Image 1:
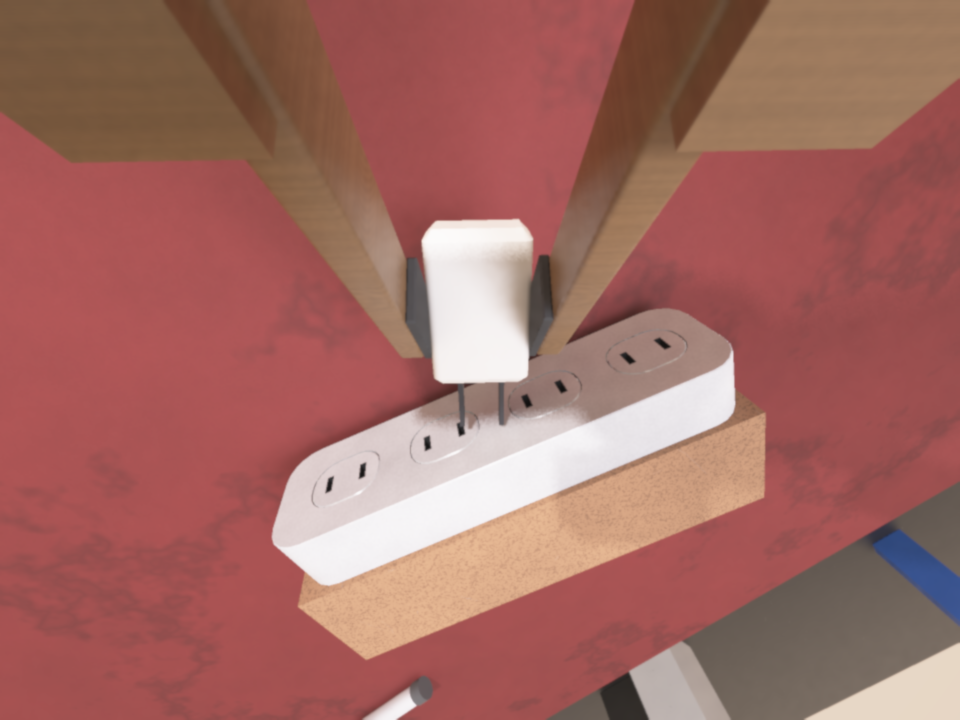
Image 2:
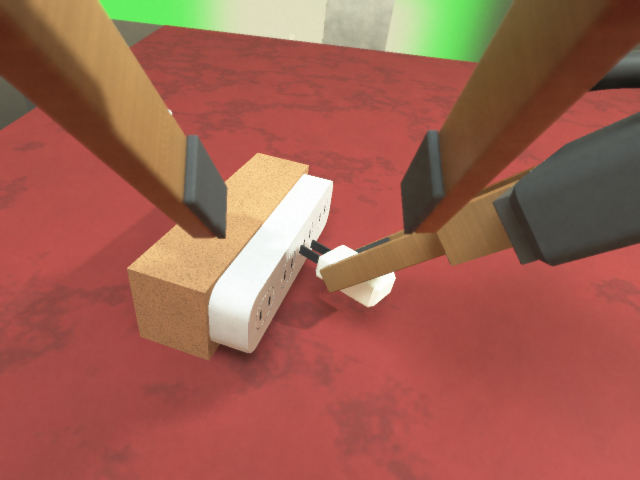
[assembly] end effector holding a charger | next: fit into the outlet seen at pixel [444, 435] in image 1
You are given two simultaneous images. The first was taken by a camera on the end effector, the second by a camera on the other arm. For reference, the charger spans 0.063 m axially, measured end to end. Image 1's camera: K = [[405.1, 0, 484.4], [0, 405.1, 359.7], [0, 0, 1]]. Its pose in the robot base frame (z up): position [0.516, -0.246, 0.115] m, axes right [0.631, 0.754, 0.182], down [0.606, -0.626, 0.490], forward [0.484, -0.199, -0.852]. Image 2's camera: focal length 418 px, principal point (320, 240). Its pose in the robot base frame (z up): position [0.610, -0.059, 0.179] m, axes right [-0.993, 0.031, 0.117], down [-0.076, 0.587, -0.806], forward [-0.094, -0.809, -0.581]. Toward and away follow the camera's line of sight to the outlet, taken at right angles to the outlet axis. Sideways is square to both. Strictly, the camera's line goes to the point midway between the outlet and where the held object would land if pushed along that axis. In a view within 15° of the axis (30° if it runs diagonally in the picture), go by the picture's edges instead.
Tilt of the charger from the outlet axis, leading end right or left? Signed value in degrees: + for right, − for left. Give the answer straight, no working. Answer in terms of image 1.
-20
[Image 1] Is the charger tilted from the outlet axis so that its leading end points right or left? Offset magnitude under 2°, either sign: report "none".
left
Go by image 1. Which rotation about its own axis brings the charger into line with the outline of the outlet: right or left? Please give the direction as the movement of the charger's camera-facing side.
right
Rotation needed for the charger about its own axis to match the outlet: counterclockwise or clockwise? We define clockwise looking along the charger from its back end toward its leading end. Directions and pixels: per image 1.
counterclockwise
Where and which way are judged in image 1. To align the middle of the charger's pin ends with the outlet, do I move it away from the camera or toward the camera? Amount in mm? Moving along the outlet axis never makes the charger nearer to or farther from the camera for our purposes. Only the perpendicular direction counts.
away, 8 mm
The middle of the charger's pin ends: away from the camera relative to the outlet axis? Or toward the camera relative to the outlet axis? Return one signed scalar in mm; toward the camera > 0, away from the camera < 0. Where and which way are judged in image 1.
8
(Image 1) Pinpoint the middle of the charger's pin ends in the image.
(481, 420)
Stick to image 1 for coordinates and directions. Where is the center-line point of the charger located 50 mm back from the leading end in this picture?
(478, 273)
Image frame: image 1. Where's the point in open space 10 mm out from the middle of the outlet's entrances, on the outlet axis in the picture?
(432, 415)
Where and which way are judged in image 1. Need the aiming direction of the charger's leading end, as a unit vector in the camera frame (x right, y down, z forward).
[0.02, 0.87, 0.49]
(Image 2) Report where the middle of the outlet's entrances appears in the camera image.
(307, 238)
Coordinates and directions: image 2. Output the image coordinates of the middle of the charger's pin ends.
(305, 245)
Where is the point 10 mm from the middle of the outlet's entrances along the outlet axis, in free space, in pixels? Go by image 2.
(320, 242)
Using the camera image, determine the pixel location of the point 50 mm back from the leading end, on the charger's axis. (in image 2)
(367, 281)
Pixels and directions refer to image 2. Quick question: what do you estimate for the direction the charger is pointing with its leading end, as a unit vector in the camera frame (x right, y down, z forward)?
[-0.79, -0.44, 0.43]
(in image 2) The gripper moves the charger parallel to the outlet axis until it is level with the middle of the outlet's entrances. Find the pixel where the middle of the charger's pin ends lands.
(300, 244)
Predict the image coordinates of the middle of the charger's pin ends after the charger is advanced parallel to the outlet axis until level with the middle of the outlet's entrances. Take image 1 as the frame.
(485, 428)
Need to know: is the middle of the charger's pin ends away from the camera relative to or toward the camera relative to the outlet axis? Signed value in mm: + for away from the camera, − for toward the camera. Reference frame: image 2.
-15
